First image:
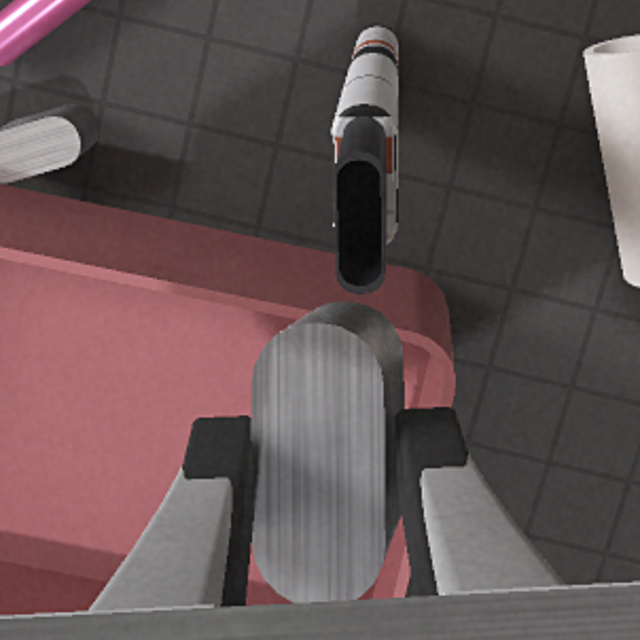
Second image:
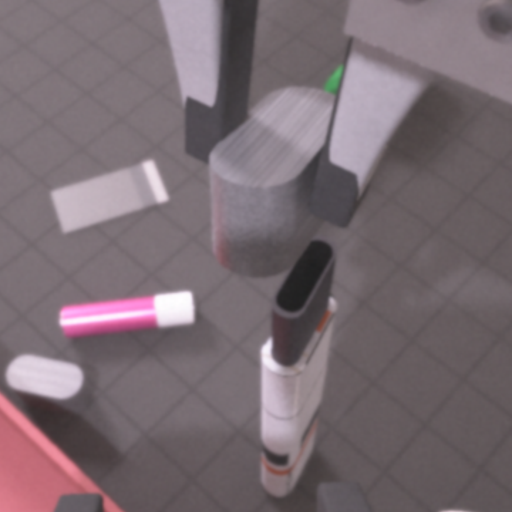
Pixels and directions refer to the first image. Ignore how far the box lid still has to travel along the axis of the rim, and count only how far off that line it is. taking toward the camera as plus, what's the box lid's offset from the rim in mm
-11.1 mm
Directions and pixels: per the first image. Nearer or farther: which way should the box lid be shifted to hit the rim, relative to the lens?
Nearer
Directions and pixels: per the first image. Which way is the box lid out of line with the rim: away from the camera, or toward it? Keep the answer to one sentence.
It is out of line away from the camera.
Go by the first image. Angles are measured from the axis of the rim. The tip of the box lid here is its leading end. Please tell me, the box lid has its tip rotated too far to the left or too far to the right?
Too far to the right.
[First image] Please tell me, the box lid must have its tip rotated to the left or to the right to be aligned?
To the left.
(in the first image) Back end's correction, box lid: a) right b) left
a
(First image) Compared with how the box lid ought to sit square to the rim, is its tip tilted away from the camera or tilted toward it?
Away from the camera
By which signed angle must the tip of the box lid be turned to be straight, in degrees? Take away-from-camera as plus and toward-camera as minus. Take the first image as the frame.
-14°
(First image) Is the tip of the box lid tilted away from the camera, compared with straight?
Yes
